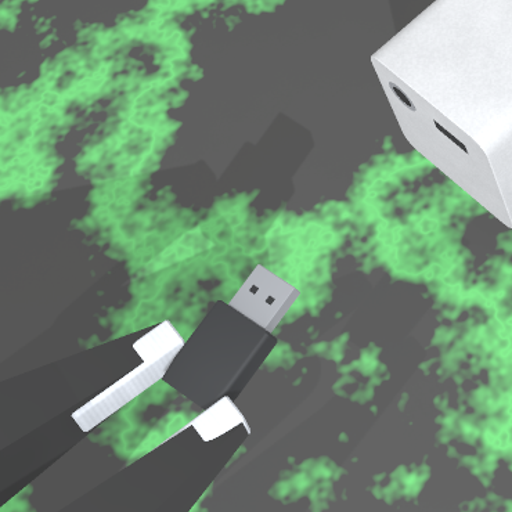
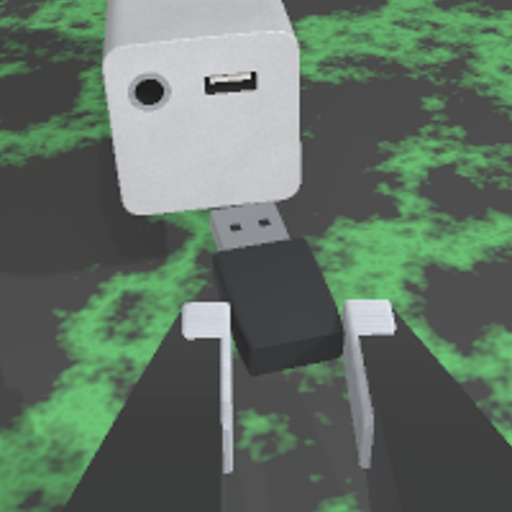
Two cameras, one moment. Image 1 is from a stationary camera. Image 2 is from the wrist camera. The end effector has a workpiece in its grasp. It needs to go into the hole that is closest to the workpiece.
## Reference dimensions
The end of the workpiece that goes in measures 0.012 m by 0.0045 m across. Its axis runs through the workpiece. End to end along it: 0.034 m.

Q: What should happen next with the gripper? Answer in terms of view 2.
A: Tilt the workpiece's back end 8 degrees left and 9 degrees toward the camera, pivoting on its tip. Turn it 3 degrees counterclockwise, as seen from its back end. Shift the workpiece 3.0 mm right. Then slide it straight in.
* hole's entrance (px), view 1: (450, 136)
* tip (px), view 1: (279, 278)
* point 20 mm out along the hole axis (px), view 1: (392, 189)
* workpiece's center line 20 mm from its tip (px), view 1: (228, 347)
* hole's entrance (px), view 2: (231, 83)
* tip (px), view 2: (241, 213)
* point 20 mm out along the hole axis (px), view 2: (239, 123)
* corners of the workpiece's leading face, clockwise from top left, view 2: (209, 210), (273, 199), (272, 217), (209, 228)
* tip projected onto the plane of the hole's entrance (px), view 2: (218, 84)
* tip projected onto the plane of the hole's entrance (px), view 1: (443, 130)
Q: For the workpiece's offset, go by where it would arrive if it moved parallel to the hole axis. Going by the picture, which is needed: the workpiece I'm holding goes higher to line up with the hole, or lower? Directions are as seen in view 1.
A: lower
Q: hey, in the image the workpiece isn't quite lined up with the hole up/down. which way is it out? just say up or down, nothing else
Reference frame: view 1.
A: up
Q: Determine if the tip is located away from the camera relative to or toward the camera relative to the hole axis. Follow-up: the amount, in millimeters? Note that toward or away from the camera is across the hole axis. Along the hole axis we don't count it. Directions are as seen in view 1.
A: 1.5 mm away
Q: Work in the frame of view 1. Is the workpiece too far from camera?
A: Yes
